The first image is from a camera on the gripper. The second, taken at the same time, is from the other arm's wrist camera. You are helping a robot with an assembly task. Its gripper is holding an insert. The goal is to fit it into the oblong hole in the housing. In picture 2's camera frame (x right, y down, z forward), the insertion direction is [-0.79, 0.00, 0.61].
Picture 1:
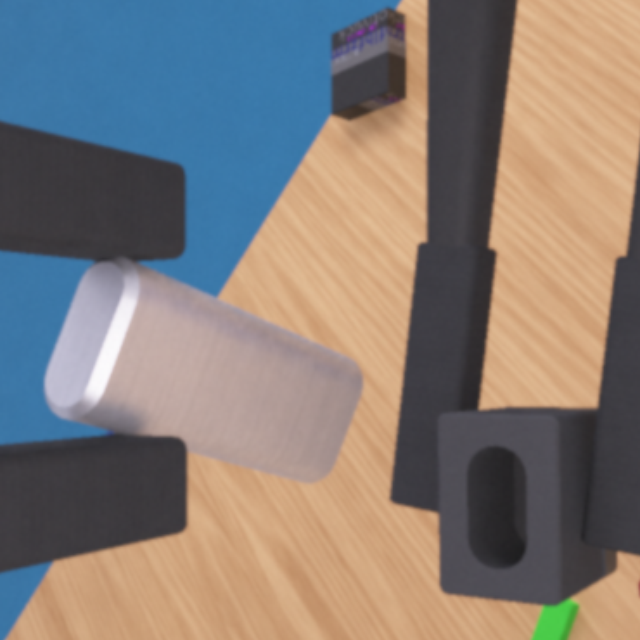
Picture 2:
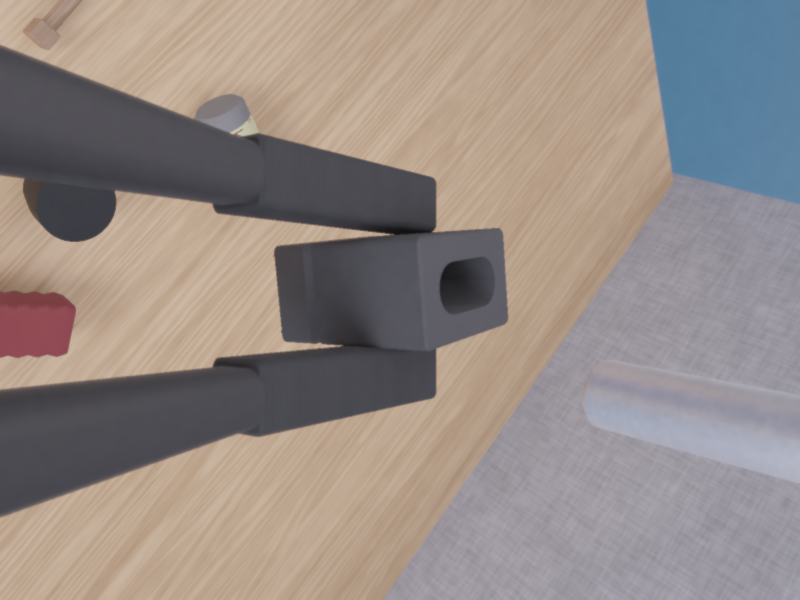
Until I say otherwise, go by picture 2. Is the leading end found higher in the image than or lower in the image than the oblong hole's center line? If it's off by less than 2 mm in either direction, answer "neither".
Lower
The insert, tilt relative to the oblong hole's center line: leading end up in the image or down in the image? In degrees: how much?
Up, 6.1°
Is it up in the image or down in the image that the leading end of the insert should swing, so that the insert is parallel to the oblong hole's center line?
Down
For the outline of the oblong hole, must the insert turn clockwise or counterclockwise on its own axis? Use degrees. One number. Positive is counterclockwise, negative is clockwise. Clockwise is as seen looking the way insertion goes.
17.4
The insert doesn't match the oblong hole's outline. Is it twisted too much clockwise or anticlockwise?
clockwise
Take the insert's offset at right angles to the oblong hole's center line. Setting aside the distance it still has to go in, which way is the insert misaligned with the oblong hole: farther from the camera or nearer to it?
Nearer
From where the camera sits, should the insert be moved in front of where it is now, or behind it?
behind
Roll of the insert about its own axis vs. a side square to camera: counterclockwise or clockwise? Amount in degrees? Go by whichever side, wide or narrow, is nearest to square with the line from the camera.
Counterclockwise, 2.0°
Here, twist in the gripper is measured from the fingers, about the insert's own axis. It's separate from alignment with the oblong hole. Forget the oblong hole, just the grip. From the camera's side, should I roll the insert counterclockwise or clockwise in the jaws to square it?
counterclockwise
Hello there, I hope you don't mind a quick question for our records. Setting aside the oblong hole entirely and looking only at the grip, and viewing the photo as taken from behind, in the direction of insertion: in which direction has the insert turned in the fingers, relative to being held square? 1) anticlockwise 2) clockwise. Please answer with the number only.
2
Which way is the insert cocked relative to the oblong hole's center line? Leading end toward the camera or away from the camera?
Away
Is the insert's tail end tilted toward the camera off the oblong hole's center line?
Yes
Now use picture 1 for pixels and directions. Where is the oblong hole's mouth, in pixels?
(496, 507)
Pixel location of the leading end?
(326, 420)
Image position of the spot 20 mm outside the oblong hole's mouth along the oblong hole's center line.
(443, 523)
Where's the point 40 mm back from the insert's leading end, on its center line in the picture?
(130, 350)
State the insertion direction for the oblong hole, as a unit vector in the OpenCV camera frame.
[0.60, 0.01, 0.80]
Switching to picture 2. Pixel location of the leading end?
(616, 394)
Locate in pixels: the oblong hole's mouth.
(468, 284)
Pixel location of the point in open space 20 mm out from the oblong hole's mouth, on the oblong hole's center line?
(589, 283)
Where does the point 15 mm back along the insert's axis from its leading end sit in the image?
(743, 424)
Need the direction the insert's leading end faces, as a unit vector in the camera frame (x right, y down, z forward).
[-0.65, -0.10, 0.76]
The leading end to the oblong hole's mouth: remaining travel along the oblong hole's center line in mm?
27.8 mm
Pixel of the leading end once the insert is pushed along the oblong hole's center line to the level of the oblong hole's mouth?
(428, 377)
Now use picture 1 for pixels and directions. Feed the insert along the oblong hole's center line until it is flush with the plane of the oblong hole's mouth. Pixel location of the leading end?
(411, 411)
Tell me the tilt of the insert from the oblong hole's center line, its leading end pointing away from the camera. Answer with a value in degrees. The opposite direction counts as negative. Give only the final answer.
-0.8
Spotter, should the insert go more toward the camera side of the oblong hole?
Yes
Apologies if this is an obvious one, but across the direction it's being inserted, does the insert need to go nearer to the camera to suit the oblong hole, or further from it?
nearer
